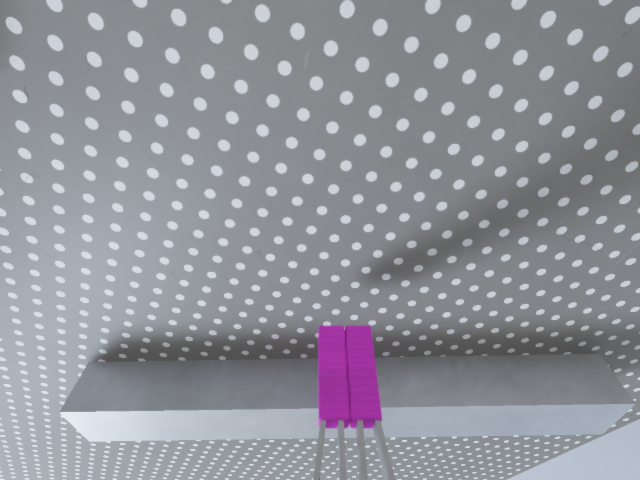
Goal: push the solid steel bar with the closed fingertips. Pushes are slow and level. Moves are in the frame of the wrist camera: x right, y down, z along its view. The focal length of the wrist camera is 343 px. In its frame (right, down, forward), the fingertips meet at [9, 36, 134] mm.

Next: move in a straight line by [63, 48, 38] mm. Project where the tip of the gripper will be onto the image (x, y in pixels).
[464, 406]

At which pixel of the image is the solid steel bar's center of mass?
[342, 397]

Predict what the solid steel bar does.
It slides, and turns clockwise by about 10° (seen from above).

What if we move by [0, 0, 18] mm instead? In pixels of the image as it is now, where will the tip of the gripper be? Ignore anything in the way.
[341, 320]
